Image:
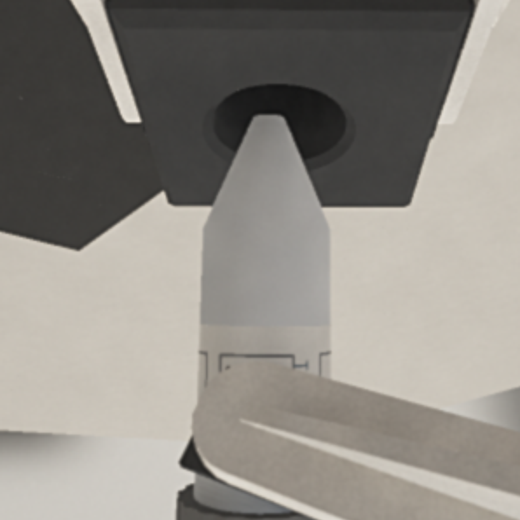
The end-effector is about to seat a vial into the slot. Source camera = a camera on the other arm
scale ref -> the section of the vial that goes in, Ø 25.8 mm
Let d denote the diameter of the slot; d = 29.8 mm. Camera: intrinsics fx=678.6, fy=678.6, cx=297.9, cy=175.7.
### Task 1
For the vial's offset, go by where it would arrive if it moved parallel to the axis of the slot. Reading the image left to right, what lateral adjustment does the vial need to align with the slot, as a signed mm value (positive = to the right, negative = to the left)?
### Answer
+2 mm
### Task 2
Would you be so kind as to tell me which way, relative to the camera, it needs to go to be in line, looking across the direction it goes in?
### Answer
Away from the camera
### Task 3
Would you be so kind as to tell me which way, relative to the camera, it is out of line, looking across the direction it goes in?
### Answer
Toward the camera
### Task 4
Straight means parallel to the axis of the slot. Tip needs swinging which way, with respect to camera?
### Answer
Away from the camera.
